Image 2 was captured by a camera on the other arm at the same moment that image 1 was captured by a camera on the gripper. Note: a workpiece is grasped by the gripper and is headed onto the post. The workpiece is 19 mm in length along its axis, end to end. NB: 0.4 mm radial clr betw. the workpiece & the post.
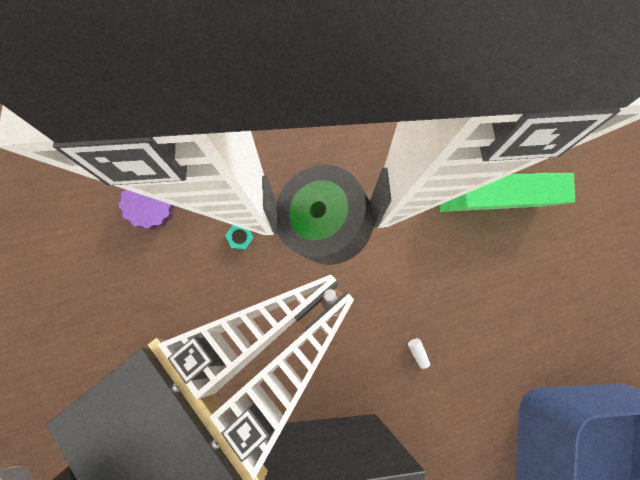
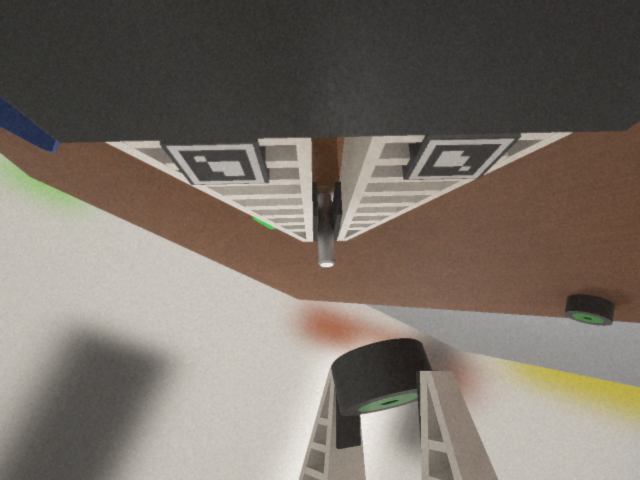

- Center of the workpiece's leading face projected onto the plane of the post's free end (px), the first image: (334,241)
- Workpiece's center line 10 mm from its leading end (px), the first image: (324,216)
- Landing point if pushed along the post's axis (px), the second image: (369,279)
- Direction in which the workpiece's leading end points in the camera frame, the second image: [-0.20, -0.81, 0.55]
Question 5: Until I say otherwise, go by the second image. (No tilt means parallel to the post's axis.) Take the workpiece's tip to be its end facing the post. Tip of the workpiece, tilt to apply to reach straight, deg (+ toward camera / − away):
10.8°
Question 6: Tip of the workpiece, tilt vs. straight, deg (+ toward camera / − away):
-10.8°
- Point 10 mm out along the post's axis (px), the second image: (327,288)
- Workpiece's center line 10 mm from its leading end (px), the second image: (382,379)
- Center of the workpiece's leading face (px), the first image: (331,222)
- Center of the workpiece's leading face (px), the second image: (375,355)
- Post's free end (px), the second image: (326,264)
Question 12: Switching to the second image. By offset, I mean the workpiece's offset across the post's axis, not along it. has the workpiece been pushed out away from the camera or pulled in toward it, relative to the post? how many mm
pushed out away from the camera, 24 mm
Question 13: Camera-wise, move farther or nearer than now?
Nearer
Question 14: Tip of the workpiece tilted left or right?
Left
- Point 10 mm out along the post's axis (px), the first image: (328,292)
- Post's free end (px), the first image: (329,294)
